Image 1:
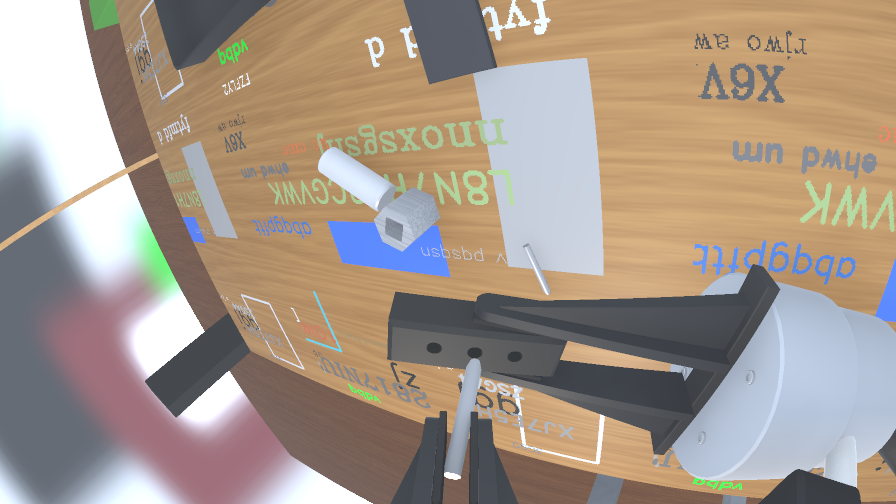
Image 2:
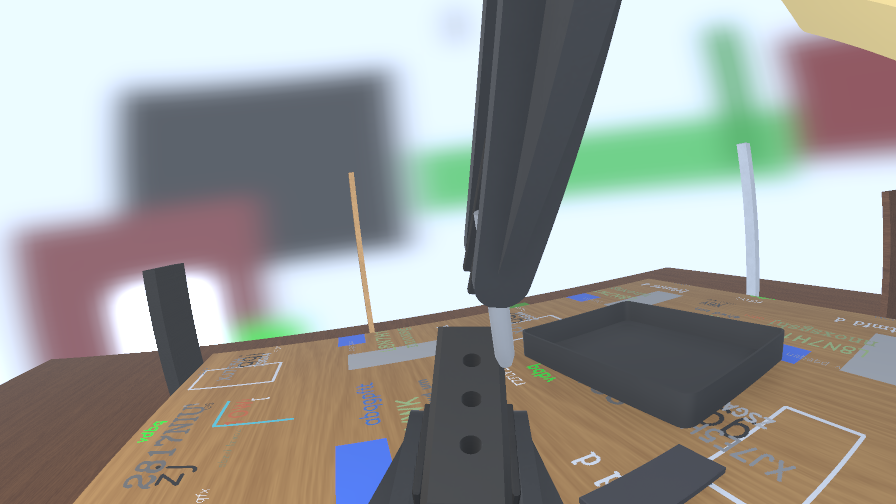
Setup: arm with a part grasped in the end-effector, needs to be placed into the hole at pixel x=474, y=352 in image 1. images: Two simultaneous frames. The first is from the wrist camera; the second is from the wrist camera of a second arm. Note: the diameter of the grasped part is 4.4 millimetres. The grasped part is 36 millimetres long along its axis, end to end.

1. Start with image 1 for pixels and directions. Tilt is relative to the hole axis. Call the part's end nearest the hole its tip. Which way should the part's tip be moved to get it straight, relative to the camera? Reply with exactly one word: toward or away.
away
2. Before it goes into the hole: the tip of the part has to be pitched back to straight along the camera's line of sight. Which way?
Away from the lens
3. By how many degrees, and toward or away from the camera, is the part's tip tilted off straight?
7 degrees, toward the camera.
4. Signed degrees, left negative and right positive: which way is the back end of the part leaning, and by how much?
-9°
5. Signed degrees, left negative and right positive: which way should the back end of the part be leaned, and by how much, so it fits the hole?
+9°
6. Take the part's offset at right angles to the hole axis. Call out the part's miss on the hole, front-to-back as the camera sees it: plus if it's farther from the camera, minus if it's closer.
-8 mm
